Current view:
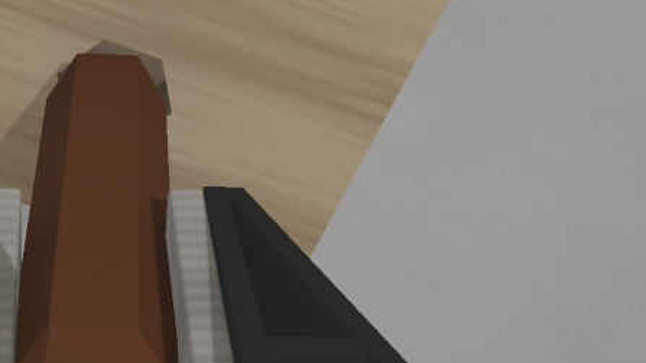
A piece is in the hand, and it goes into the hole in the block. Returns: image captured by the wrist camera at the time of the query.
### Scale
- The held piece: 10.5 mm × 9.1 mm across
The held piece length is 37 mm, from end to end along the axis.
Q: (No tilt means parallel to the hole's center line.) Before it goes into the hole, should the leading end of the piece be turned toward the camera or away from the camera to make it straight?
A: toward
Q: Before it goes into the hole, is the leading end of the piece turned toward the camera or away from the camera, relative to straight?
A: away
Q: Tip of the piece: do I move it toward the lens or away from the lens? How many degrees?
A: Toward the lens, 2°
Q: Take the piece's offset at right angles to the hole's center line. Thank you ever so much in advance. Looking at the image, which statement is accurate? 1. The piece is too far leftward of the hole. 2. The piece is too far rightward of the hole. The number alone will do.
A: 1
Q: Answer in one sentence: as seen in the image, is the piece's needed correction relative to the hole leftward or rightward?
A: Its needed correction is rightward.
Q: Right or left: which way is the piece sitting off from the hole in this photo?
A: left
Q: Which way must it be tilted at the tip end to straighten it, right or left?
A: right
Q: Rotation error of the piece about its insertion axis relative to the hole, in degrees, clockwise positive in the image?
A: -18
